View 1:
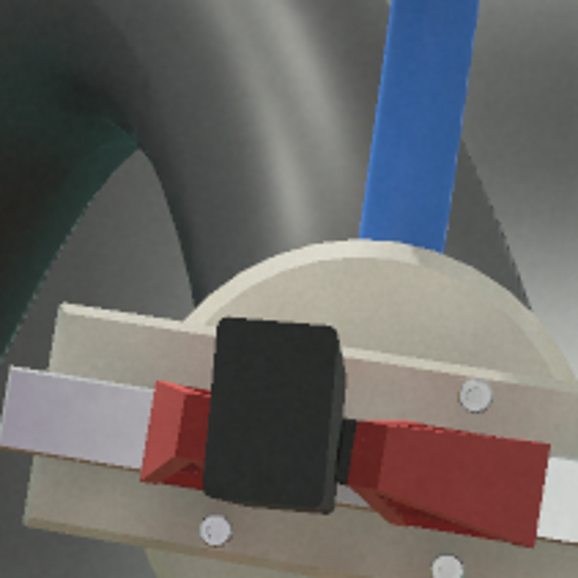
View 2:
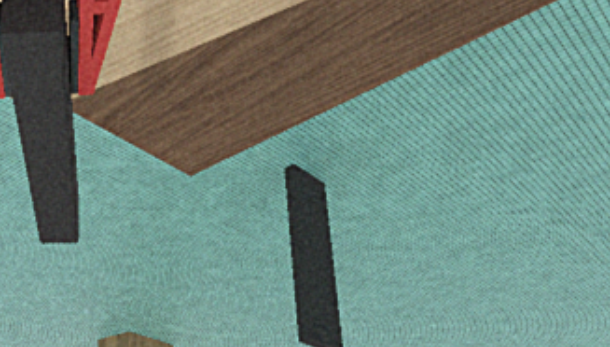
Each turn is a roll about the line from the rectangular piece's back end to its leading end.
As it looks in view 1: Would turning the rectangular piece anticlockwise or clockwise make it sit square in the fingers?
Clockwise

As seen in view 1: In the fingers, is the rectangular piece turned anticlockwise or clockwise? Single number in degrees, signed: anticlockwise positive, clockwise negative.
4

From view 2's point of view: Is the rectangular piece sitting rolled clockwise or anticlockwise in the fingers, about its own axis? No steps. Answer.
Clockwise

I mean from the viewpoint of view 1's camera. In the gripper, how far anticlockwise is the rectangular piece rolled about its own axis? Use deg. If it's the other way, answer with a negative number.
4
